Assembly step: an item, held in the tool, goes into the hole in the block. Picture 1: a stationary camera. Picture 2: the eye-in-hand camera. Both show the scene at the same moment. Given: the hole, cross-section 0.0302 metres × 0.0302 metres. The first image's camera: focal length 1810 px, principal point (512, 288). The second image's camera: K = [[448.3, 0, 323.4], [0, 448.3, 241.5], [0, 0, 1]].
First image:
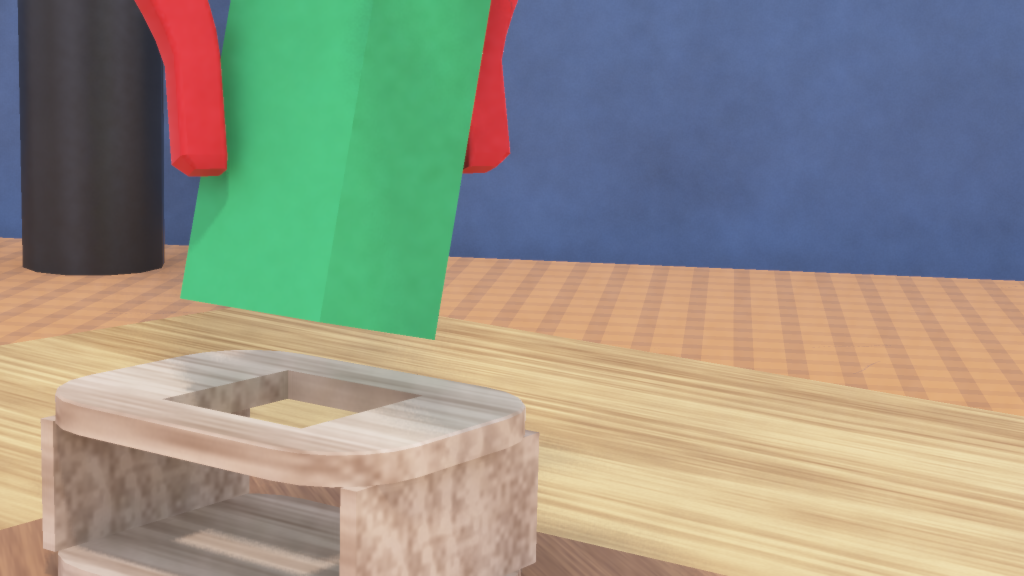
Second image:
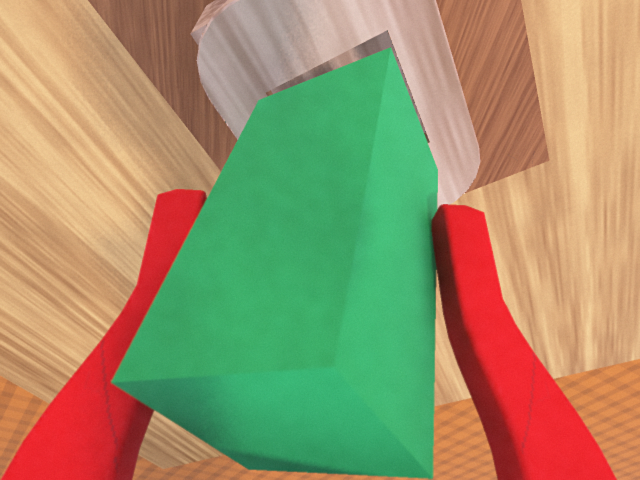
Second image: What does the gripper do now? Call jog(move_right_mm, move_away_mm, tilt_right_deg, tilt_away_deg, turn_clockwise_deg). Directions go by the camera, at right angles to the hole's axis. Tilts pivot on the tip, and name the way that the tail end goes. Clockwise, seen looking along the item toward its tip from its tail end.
jog(0.9, 3.0, 13, -3, 0)
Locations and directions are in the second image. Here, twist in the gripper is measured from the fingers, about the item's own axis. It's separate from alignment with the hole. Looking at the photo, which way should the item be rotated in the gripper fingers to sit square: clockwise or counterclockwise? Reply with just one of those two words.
clockwise
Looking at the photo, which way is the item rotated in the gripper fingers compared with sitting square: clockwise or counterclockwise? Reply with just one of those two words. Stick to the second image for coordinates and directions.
counterclockwise
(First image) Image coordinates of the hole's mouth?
(294, 397)
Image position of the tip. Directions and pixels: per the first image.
(308, 319)
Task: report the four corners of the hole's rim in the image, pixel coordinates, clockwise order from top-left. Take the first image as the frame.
(161, 399), (287, 370), (423, 395), (301, 428)
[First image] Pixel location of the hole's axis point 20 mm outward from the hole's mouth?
(294, 277)
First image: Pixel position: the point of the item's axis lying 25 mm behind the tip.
(334, 168)
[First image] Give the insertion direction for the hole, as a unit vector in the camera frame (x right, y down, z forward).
[-0.02, 0.99, 0.16]
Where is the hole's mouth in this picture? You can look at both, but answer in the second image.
(351, 118)
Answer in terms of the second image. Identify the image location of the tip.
(350, 135)
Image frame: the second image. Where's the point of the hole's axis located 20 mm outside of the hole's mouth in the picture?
(359, 163)
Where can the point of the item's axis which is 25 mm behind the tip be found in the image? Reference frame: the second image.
(331, 216)
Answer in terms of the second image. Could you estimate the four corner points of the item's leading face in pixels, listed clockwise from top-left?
(258, 100), (390, 47), (438, 169), (321, 200)
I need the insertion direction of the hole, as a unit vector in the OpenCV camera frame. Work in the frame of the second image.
[-0.04, -0.67, 0.74]
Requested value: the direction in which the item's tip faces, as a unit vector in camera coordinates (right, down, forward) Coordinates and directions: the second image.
[0.18, -0.73, 0.66]
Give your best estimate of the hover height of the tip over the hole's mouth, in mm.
13.4
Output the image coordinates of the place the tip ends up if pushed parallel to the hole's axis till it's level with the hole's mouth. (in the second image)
(346, 108)
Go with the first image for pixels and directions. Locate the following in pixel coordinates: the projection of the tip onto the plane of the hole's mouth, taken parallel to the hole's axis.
(308, 400)
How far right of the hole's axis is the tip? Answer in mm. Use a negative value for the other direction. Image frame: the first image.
2.3
